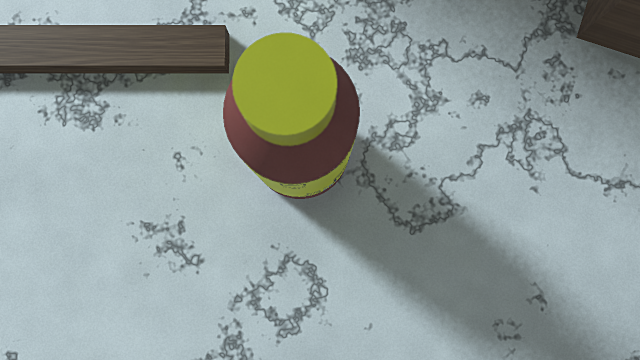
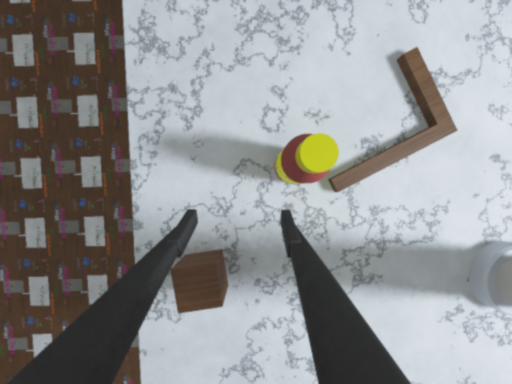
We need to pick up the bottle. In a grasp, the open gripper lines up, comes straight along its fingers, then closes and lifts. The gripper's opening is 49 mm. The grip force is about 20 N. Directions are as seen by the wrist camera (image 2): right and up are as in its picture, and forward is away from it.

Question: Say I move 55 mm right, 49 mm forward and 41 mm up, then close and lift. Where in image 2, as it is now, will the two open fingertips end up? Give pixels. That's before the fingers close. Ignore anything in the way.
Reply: (281, 158) and (340, 159)

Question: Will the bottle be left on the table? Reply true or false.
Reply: false
